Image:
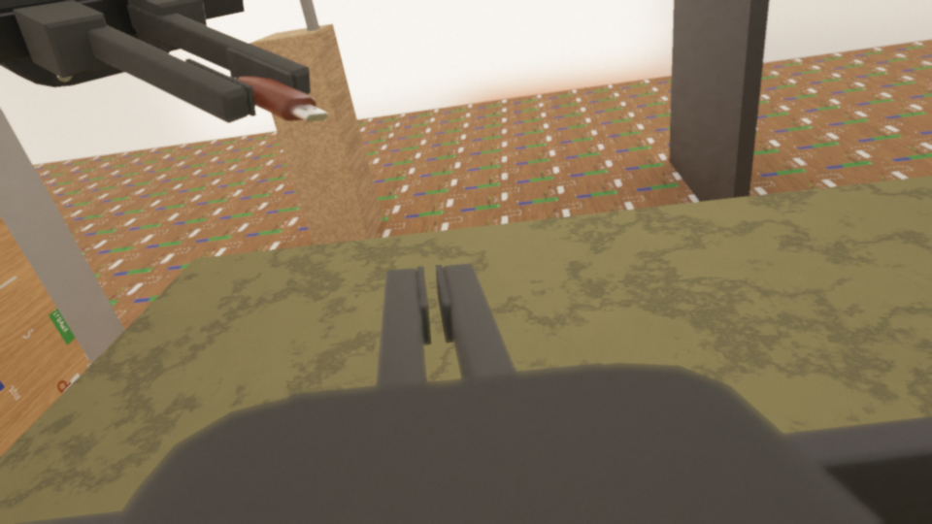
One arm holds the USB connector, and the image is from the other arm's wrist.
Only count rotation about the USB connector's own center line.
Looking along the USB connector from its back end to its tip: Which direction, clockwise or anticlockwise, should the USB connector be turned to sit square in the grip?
Clockwise
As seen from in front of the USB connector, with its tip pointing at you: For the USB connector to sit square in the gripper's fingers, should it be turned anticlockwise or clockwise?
Anticlockwise
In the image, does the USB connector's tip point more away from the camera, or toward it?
Toward
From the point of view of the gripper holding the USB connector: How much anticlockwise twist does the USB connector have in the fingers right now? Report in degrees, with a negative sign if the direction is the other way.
14
